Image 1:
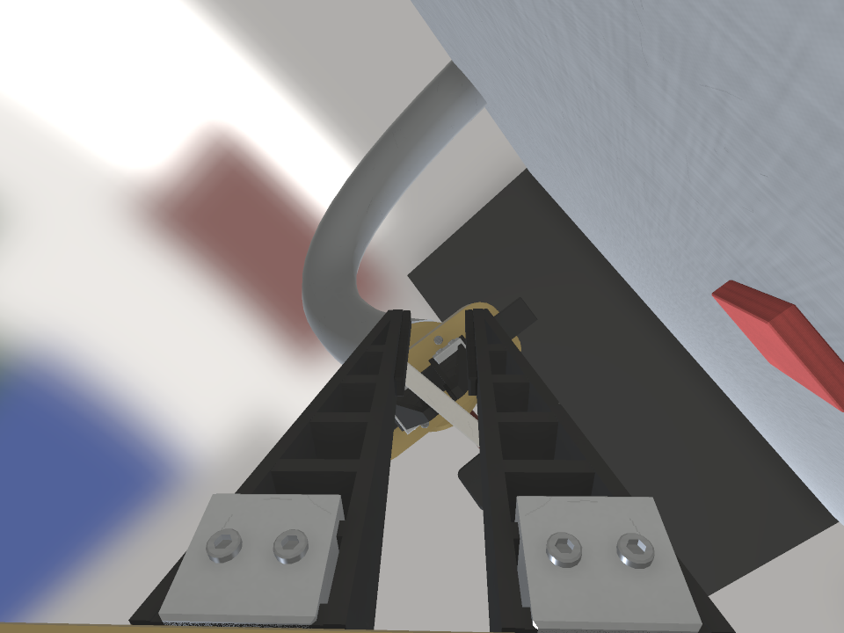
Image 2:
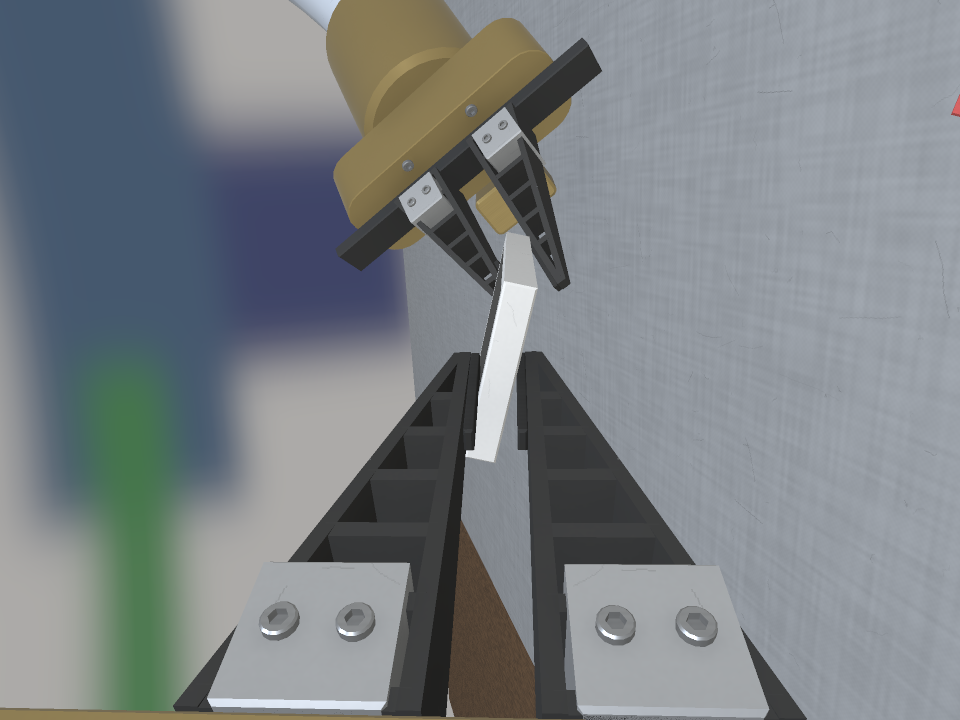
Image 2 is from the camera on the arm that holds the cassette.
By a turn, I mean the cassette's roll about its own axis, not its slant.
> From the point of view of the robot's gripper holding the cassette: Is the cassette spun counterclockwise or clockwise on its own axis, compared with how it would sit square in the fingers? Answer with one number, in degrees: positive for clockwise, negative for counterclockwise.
+13

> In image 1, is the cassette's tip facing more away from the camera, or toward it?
Toward

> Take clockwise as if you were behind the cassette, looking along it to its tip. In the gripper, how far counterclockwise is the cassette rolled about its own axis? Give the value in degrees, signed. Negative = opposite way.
-13

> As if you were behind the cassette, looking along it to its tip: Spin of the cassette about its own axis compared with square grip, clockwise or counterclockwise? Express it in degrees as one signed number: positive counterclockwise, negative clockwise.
-13
